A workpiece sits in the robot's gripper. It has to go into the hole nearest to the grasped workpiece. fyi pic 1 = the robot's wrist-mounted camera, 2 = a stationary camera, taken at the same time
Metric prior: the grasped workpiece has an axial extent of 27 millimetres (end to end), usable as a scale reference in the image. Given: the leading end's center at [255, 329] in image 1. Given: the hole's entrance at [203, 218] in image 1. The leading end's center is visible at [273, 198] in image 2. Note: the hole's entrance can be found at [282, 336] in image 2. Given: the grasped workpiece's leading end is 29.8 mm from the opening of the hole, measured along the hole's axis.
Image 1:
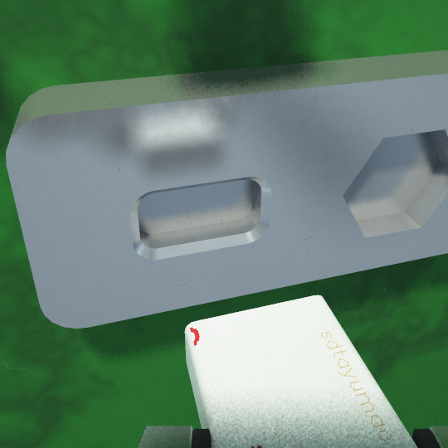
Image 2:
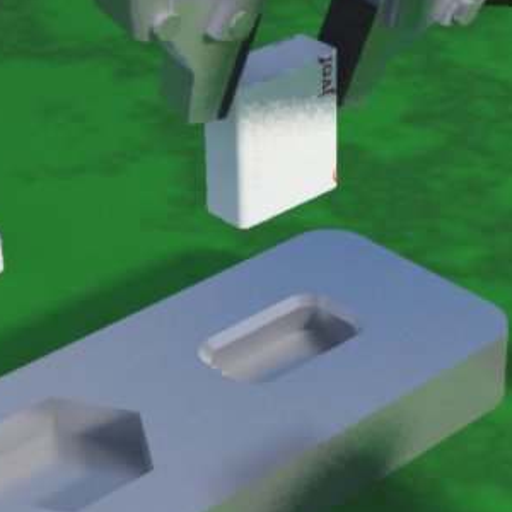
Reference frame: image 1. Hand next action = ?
It's lined up and straight, so slide it straight in.
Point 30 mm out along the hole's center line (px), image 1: [247, 329]
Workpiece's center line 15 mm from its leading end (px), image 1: [293, 420]
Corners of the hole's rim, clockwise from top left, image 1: [136, 200], [264, 181], [262, 235], [142, 256]
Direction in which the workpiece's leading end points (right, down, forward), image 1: [-0.25, -0.42, 0.87]
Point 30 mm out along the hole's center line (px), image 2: [281, 195]
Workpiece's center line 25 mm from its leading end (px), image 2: [270, 70]
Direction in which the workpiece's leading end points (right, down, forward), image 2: [-0.01, 0.88, 0.48]
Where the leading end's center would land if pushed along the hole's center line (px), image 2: [275, 338]
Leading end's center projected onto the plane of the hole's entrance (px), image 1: [209, 220]
